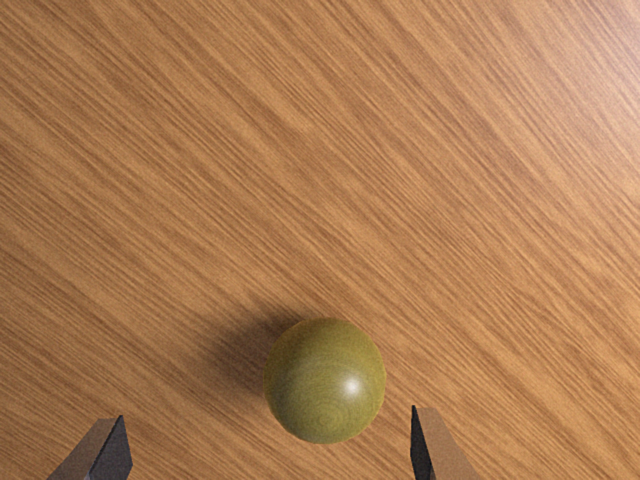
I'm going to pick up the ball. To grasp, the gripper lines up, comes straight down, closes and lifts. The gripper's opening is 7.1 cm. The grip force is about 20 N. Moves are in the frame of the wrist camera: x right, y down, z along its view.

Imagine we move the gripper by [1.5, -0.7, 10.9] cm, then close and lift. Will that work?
No.

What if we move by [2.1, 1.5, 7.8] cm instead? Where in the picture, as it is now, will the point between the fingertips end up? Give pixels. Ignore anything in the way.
[341, 399]

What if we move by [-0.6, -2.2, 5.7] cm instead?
[268, 316]

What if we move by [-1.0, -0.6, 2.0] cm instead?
[243, 390]

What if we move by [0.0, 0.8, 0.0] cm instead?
[269, 465]
